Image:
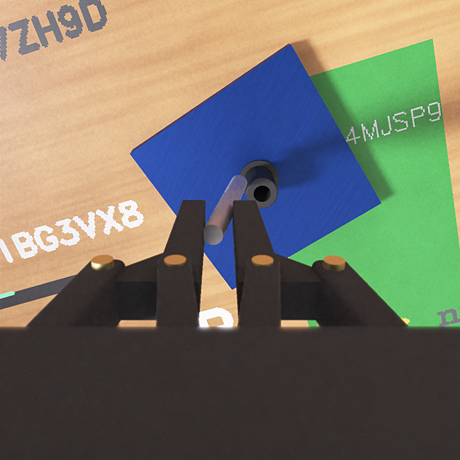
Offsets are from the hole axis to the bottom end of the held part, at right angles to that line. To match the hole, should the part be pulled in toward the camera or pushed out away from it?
Pushed out

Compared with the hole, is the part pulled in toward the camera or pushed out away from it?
Pulled in

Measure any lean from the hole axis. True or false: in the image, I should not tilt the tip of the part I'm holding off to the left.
False

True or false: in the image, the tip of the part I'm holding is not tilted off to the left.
True

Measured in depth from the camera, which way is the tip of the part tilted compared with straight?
Away from the camera

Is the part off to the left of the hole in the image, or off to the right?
It's off to the left.

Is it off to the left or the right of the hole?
left
